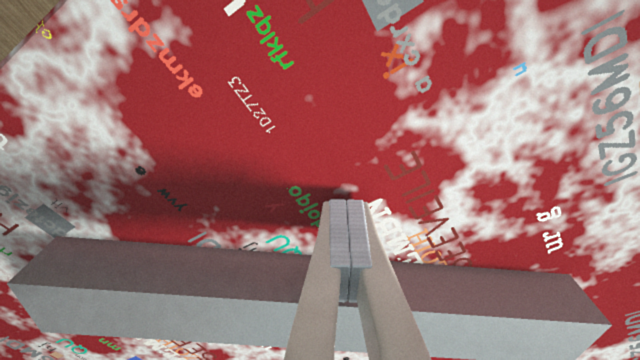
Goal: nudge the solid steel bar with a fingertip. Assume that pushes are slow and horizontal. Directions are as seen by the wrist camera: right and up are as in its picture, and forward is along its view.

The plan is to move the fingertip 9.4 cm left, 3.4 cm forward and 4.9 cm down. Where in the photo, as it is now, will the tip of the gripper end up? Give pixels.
[169, 300]

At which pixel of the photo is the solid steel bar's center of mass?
[317, 301]

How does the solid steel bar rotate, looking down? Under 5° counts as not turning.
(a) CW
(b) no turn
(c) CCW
c

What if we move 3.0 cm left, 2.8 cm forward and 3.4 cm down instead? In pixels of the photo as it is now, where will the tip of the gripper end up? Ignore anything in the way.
[284, 275]

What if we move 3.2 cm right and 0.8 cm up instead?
[417, 201]

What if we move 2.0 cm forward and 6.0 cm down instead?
[341, 330]
